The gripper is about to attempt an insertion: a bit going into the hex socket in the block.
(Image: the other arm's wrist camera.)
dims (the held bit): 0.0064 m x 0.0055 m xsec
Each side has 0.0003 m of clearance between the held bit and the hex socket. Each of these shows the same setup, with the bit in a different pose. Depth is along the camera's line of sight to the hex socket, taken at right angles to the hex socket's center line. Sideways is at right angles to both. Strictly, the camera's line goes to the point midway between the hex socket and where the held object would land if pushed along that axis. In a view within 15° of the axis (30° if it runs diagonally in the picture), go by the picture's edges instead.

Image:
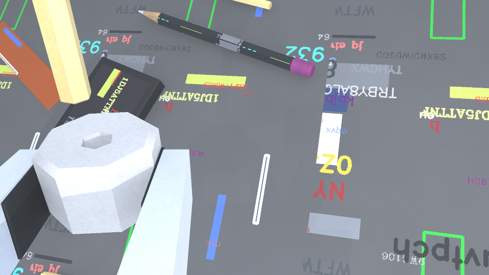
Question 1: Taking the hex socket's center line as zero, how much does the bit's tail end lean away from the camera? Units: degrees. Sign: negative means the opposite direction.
0
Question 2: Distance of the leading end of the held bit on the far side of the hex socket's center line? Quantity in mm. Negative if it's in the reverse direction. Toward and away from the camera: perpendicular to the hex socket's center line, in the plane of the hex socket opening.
2
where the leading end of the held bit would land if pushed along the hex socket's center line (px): [87, 138]

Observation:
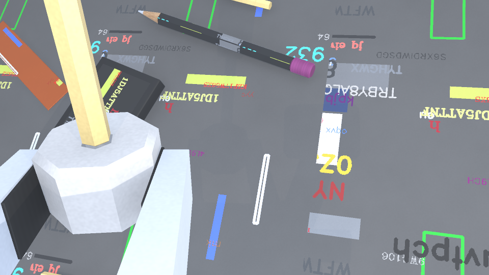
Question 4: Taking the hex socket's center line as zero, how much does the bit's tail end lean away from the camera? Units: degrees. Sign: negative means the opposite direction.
0
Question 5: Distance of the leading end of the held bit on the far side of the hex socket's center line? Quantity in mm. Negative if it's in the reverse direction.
0
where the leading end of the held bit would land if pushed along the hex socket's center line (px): [97, 140]

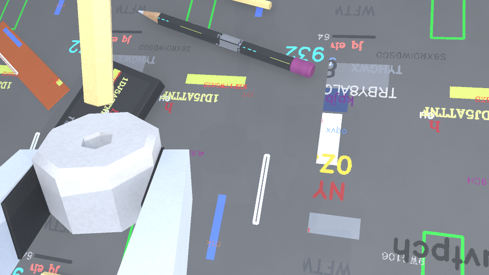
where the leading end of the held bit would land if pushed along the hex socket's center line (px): [108, 138]

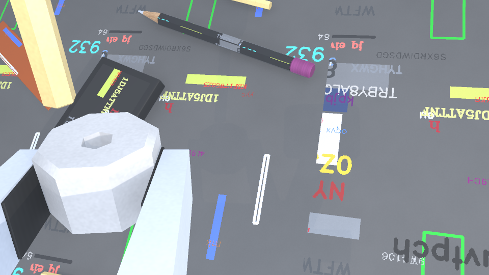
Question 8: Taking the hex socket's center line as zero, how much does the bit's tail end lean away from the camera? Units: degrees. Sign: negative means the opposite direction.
0
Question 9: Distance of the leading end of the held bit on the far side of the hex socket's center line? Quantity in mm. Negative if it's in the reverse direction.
-2
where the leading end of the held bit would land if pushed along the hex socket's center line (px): [74, 150]
